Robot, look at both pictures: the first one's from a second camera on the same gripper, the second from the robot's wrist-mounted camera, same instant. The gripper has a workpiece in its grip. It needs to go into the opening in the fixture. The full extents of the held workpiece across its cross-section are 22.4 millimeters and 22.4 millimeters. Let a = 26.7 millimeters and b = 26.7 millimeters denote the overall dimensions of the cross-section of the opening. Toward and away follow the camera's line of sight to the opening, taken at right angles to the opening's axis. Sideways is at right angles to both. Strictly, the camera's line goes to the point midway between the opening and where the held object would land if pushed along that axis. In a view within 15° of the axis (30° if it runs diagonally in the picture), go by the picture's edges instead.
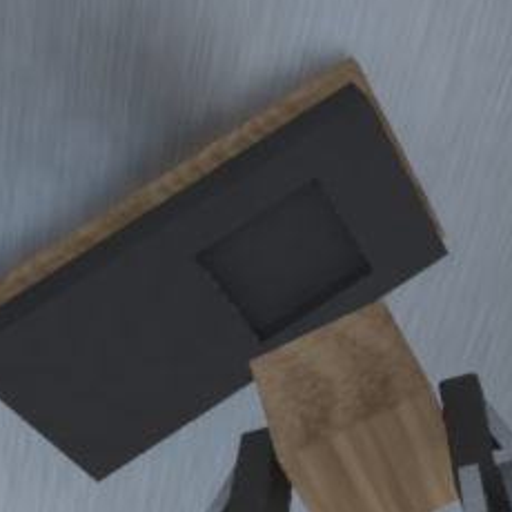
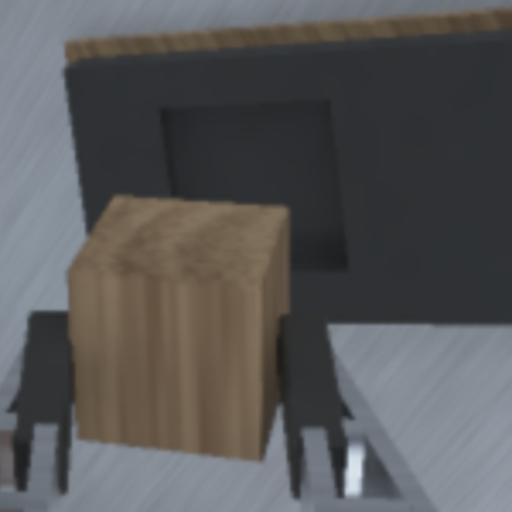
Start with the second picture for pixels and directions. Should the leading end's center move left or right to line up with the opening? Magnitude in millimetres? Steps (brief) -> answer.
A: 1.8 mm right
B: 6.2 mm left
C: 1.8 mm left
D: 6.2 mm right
Leading end at (202, 279), opening at (252, 188)
Gap along the axis ≈ 34.3 mm
Pushed straight in, it lands at (263, 198)
Its miss has a component of 11.4 px right
Scale that way ≈ 6.46 px/mm
Offset = 11.4 / 6.46 = 1.8 mm
Answer: C
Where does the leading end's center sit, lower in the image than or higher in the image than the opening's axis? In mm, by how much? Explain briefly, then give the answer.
Leading end at (202, 279), opening at (252, 188)
Gap along the axis ≈ 34.3 mm
Pushed straight in, it lands at (263, 198)
Its miss has a component of 8.7 px toward the bottom of the picture
Scale that way ≈ 6.23 px/mm
Offset = 8.7 / 6.23 = 1.4 mm
Answer: lower, 1.4 mm
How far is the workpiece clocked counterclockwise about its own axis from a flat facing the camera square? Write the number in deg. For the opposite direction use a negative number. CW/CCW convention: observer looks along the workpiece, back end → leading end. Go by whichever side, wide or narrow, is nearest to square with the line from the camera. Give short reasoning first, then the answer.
Across its leading end, its midline runs from (119, 272) to (289, 287)
Square to the camera, that would run from (124, 243) to (282, 316)
So it's rolled about 23° counterclockwise
Answer: 23
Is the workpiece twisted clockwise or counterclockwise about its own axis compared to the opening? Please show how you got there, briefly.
Across its leading end, its midline runs from (119, 272) to (289, 287)
Matched to the opening, that would run from (120, 282) to (288, 277)
So it's rolled about 7° clockwise
Answer: clockwise
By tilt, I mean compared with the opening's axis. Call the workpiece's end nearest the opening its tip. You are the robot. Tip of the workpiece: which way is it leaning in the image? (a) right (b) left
b
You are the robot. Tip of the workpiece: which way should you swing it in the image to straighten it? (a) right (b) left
a
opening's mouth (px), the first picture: (287, 264)
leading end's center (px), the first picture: (340, 378)
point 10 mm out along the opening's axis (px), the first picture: (304, 294)
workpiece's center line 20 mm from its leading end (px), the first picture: (377, 466)
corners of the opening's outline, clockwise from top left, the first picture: (192, 257), (316, 177), (373, 271), (261, 344)
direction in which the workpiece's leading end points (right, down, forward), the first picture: [-0.27, -0.46, 0.84]
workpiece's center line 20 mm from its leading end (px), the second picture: (168, 357)
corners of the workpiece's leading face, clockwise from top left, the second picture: (115, 194), (288, 206), (290, 365), (123, 348)
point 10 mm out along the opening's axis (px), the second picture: (236, 209)
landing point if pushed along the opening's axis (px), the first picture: (276, 263)
